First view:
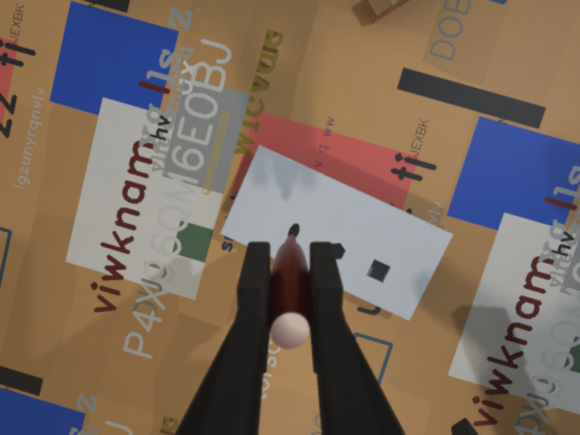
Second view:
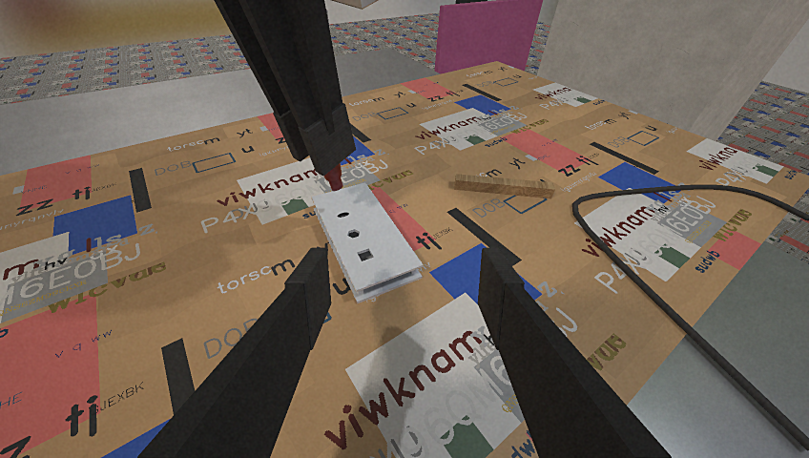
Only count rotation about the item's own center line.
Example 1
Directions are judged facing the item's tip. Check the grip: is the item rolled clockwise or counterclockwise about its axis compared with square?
Counterclockwise
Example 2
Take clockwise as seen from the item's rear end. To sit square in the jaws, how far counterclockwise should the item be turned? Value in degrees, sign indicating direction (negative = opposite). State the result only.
19
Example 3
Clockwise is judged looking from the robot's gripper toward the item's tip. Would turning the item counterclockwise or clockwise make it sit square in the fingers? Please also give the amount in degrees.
19° counterclockwise
